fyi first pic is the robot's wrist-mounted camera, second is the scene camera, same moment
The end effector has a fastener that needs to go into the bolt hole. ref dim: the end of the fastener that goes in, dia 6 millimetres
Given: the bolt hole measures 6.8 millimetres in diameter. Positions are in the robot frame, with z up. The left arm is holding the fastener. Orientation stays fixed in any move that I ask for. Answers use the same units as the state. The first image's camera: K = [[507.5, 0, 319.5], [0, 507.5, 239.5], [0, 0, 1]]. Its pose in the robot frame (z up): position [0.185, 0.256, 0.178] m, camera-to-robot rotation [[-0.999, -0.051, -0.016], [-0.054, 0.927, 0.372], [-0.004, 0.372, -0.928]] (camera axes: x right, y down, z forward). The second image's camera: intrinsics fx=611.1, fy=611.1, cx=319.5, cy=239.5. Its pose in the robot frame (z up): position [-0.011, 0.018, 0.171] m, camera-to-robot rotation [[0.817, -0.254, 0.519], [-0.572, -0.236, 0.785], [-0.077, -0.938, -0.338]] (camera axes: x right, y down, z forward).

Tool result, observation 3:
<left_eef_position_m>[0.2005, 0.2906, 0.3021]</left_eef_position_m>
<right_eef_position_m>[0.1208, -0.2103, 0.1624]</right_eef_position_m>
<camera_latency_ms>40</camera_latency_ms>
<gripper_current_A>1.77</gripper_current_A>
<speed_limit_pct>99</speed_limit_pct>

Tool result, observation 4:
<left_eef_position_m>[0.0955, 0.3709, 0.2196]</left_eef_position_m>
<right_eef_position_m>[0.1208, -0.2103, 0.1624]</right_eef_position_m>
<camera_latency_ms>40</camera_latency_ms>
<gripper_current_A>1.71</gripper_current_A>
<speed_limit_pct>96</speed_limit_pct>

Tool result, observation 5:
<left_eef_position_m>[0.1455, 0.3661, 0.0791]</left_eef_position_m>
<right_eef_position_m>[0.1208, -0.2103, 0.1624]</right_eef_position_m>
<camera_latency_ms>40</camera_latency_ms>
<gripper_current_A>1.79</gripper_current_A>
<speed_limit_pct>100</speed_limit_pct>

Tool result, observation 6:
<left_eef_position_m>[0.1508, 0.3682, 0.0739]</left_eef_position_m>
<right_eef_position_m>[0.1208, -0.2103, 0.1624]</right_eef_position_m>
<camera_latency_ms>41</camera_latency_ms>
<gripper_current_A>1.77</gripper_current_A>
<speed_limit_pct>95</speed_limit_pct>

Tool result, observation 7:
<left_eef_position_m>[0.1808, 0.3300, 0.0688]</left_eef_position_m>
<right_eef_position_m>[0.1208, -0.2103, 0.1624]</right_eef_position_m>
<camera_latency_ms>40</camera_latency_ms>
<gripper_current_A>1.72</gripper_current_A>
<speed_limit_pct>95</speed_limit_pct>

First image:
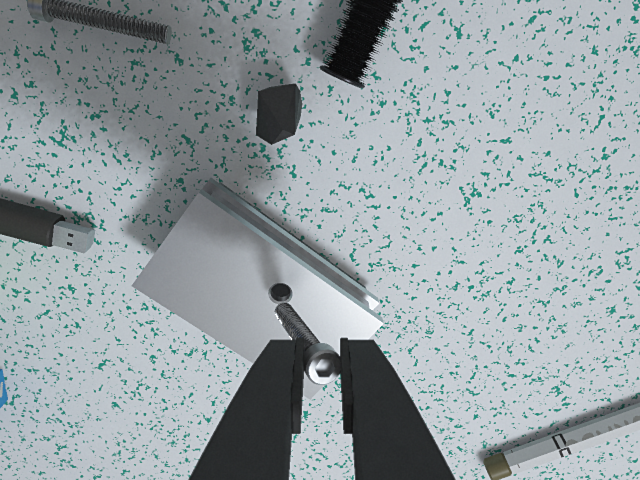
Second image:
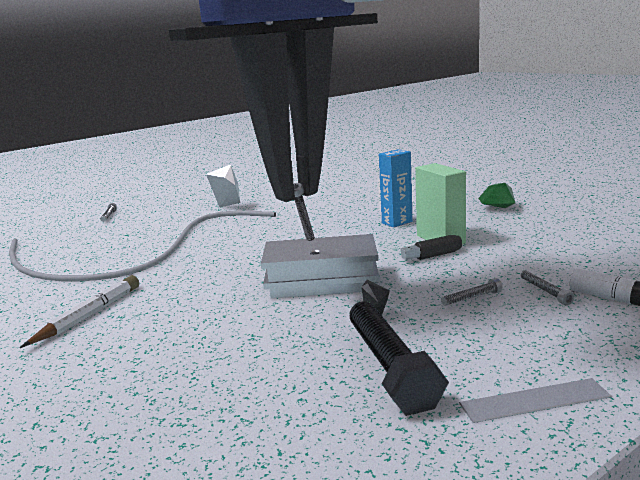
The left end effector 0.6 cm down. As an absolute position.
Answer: [0.1808, 0.3300, 0.0628]
